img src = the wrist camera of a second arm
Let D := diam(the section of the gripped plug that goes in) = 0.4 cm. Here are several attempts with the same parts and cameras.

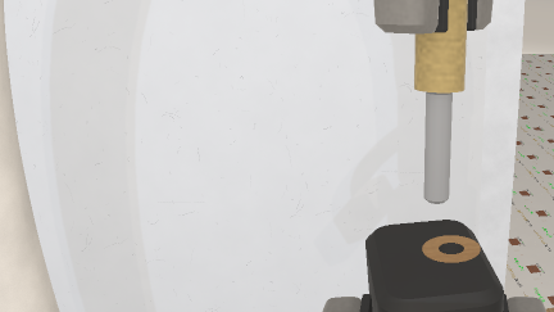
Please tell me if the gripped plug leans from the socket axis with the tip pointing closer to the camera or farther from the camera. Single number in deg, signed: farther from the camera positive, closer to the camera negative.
-4
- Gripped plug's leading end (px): (436, 201)

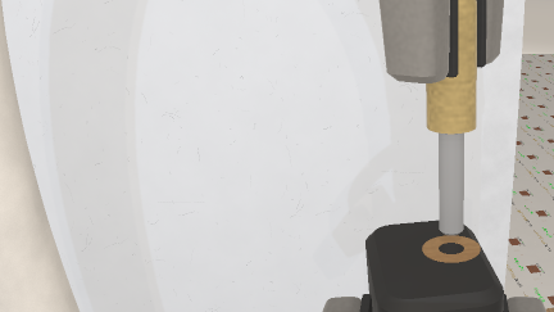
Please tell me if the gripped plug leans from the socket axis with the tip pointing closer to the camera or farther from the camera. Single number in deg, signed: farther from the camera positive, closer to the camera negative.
0
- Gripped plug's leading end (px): (451, 232)

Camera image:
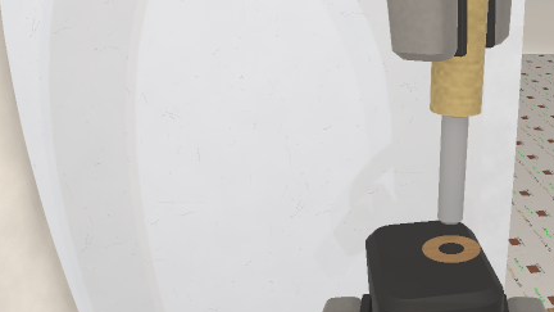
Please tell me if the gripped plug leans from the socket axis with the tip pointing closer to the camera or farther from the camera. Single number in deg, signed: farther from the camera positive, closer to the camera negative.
0
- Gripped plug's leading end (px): (450, 221)
